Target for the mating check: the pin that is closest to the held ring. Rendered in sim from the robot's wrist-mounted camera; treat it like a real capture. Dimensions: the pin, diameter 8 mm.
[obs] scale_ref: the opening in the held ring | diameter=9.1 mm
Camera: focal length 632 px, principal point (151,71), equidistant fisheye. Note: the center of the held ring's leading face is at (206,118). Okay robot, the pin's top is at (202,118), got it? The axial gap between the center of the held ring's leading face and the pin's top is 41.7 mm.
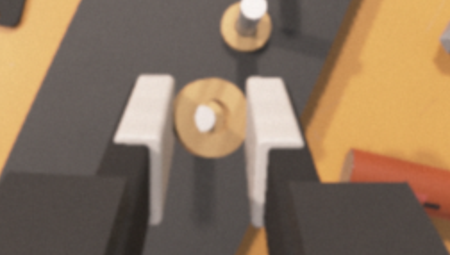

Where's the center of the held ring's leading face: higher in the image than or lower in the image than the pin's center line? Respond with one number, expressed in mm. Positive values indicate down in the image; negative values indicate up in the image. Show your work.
Leading end at (206,118), pin at (202,118)
Gap along the axis ≈ 41.7 mm
Pushed straight on, it lands at (207,118)
Its miss has a component of 0.4 px down in the image
Scale that way ≈ 3.19 px/mm
Offset = 0.4 / 3.19 = 0.1 mm
=> 0.1

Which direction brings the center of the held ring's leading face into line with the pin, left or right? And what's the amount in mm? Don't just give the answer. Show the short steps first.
Leading end at (206,118), pin at (202,118)
Gap along the axis ≈ 41.7 mm
Pushed straight on, it lands at (207,118)
Its miss has a component of 5.2 px right
Scale that way ≈ 3.19 px/mm
Offset = 5.2 / 3.19 = 1.6 mm
=> Left, 1.6 mm

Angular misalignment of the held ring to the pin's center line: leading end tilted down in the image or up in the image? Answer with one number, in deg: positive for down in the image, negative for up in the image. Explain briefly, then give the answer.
Leading end at (206,118)
10 mm back along its center line: (219,117)
If it were straight, that would be at (206,118)
The difference has a component of 0.3 px up in the image
At about 4.31 px/mm, that's 0.3 / 4.31 = 0.1 mm
Its rear end leans asin(0.1 / 10) = 1° that way, so its leading end points down in the image
=> 1

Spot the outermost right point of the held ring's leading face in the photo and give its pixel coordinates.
(242,118)

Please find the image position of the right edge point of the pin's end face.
(214,118)

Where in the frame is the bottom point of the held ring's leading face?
(206,156)

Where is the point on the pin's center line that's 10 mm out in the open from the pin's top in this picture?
(201,118)

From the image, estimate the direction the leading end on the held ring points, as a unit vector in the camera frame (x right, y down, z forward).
[-0.23, 0.08, 0.97]
